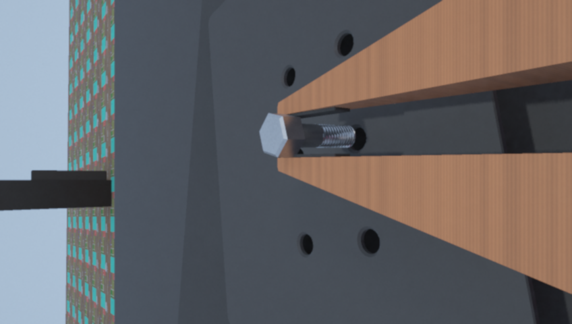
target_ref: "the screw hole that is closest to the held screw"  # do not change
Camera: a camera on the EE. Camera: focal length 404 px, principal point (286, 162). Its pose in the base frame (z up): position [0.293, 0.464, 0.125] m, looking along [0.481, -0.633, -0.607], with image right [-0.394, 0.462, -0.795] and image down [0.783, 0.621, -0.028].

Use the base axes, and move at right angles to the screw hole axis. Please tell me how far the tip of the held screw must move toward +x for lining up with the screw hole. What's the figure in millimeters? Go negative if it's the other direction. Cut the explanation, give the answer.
-0.3
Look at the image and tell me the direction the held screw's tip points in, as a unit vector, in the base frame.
[-0.03, -0.05, -1.00]
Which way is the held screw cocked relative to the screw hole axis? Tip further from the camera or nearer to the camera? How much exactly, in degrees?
1 deg further
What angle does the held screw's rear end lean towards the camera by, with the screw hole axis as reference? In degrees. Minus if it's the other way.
+1
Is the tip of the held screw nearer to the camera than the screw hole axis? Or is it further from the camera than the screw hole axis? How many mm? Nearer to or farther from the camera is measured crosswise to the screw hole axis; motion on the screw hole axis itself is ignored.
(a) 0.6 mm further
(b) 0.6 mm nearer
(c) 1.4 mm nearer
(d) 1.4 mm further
d
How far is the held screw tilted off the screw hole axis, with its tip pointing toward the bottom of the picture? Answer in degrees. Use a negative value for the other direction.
-3
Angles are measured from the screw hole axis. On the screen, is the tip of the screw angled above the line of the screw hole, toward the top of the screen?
Yes
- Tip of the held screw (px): (347, 136)
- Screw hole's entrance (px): (355, 138)
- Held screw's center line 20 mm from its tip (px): (305, 135)
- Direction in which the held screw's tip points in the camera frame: [0.78, -0.02, 0.62]
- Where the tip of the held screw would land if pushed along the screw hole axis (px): (352, 137)
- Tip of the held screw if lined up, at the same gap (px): (350, 138)
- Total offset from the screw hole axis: 1.5 mm
